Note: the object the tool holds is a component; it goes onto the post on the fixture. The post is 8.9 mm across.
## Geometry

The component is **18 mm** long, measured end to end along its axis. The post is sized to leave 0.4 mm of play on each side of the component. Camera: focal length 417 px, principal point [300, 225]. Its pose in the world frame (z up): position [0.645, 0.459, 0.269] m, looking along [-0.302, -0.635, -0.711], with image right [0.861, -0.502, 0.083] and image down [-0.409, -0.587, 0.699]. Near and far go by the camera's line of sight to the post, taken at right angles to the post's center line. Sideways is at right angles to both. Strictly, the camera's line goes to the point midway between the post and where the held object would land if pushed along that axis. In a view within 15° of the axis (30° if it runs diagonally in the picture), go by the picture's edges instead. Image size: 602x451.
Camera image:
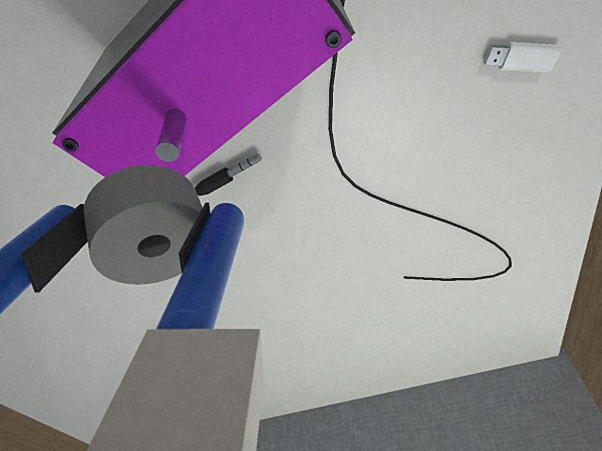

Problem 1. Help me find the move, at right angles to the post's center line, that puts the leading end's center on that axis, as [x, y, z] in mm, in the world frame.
[1.4, -2.5, 0.0]

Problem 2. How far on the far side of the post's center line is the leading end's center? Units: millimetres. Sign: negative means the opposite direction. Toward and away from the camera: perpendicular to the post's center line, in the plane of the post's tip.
-0.4

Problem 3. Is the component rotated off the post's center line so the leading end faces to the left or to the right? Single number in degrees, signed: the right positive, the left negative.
-19.3

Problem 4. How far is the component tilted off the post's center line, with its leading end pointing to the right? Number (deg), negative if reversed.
-19.3

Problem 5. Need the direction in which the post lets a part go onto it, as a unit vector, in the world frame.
[0.00, 0.00, -1.00]

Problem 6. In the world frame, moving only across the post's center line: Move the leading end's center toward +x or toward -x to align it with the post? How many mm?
+x, 1.4 mm

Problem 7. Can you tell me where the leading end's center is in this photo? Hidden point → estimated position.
[143, 208]

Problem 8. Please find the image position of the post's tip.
[167, 152]

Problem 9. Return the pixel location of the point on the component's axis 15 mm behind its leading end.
[152, 240]

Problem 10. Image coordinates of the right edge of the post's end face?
[178, 155]

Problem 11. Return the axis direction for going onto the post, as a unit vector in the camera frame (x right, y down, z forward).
[-0.08, -0.70, 0.71]

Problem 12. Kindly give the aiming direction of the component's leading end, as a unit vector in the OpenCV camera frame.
[-0.41, -0.68, 0.61]

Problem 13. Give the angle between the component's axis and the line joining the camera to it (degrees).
42.4°

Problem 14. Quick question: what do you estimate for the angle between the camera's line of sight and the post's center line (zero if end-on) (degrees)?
36.1°

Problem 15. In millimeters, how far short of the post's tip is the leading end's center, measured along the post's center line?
33.8 mm

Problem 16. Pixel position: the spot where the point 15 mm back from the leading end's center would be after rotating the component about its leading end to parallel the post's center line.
[134, 241]

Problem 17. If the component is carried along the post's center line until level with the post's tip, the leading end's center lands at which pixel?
[160, 149]
